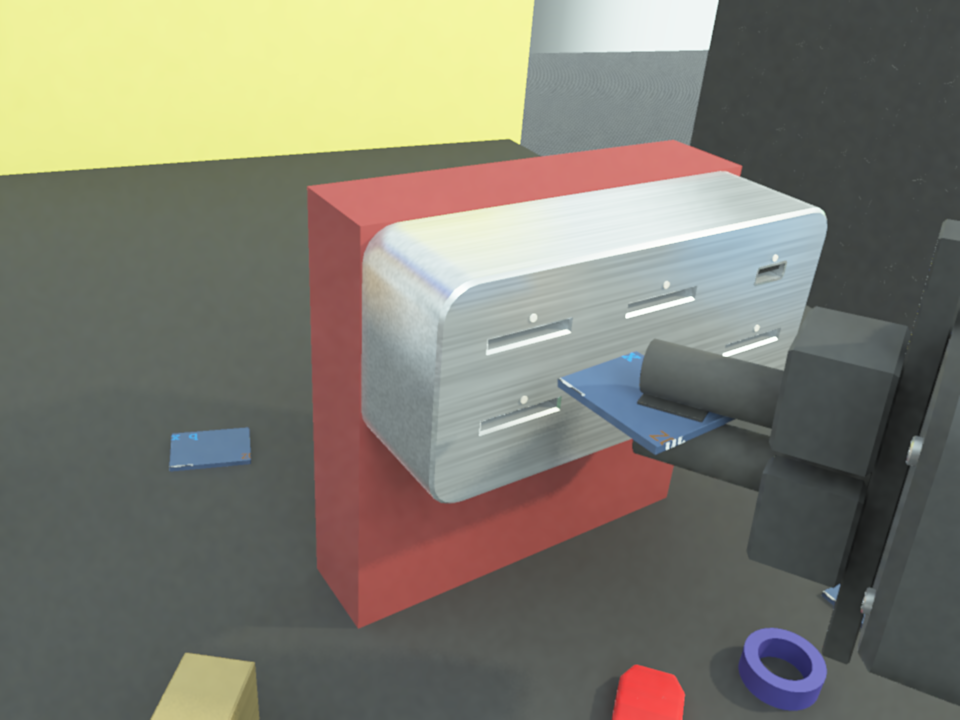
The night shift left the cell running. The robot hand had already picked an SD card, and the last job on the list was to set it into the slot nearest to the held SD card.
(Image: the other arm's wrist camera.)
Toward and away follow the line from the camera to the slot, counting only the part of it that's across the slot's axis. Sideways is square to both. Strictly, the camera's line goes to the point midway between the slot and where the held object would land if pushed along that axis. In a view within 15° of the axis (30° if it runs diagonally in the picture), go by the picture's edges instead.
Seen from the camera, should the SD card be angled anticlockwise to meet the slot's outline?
No
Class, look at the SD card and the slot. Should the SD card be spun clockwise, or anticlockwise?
clockwise
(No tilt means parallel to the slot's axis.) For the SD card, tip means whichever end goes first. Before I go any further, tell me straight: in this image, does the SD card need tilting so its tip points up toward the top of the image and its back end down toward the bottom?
Yes
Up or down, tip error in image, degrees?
Down 2°
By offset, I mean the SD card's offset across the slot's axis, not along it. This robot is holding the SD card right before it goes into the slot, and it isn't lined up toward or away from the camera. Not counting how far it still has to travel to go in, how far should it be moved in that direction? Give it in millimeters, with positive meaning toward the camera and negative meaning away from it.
+2.8 mm
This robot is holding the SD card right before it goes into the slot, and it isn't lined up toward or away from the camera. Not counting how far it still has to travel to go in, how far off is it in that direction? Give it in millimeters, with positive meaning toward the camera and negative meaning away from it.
-2.8 mm
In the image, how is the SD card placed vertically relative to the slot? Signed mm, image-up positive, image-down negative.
+2.9 mm
